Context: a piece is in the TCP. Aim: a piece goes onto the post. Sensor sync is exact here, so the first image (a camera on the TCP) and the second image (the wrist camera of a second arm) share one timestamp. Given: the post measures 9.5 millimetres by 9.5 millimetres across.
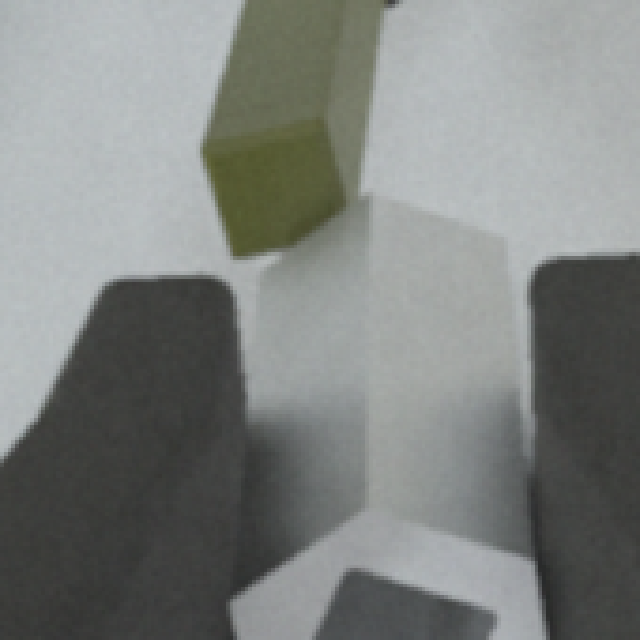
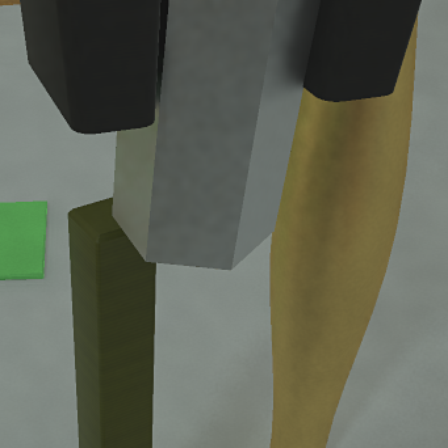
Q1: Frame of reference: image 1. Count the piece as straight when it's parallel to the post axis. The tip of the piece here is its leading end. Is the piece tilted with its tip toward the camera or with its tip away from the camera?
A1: It's tilted 4° with its tip toward the camera.
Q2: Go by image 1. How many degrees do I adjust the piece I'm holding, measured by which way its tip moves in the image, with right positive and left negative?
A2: 3°
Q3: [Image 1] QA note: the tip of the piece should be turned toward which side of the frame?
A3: Right
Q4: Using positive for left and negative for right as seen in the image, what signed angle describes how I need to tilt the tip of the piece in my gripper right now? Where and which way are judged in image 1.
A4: -3°
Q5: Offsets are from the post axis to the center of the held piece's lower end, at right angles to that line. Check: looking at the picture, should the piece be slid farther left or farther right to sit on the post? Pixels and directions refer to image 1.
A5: Farther left
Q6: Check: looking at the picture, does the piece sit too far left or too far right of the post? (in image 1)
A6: Too far right
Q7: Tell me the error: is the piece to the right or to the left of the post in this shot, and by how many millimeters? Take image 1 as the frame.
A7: To the right, 10 millimeters
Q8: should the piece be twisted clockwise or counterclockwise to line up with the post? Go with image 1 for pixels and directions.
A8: counterclockwise
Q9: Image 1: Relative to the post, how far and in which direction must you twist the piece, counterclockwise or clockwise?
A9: Twist it 35° counterclockwise.
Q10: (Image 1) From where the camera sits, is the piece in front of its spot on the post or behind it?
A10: behind
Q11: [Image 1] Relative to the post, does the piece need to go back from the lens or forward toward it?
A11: Forward toward the lens, 7 mm.
